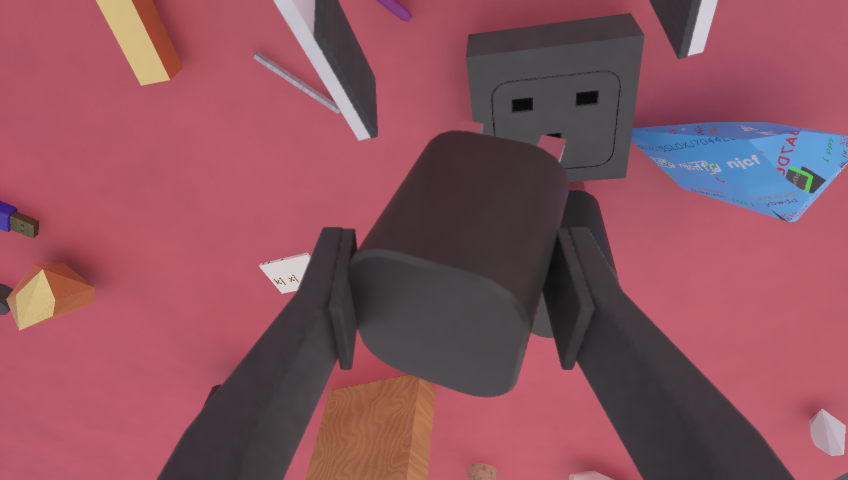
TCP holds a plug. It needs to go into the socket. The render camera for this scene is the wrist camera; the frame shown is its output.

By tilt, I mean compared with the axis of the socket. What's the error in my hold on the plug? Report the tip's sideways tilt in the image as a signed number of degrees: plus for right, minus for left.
16°

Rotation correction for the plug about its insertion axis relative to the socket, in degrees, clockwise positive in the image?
-10

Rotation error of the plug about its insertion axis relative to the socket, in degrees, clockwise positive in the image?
+10

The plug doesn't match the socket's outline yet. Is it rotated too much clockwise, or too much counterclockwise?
It's rotated too much clockwise.

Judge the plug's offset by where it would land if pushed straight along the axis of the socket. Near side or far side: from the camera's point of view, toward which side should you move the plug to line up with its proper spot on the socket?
Far side

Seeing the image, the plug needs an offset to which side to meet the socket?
The right

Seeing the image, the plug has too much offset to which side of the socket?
The left

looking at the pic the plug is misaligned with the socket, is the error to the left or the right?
to the left
